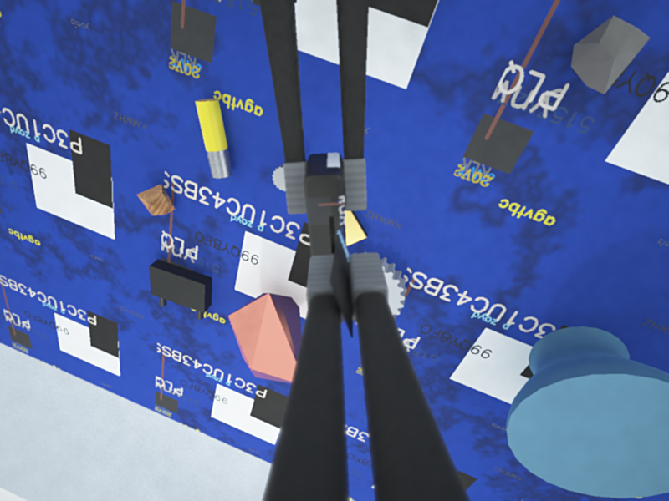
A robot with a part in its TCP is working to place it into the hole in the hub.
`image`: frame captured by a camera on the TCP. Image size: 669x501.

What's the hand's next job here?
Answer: Tilt the part's tail end 2.5 deg right and 13.4 deg to the far side, pivoting on its tip. Roll it 16.9 deg clockwise, as seen from its tail end. Shift the part 4.7 mm left and 0.7 mm to the near side. Then guide it straight in.

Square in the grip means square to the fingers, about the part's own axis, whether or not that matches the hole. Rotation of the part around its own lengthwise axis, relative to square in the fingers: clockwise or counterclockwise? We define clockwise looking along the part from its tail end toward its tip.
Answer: counterclockwise
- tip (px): (345, 246)
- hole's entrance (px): (332, 235)
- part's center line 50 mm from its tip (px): (341, 304)
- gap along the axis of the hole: 7.3 mm
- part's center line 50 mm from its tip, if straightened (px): (352, 344)
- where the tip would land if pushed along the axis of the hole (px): (345, 236)
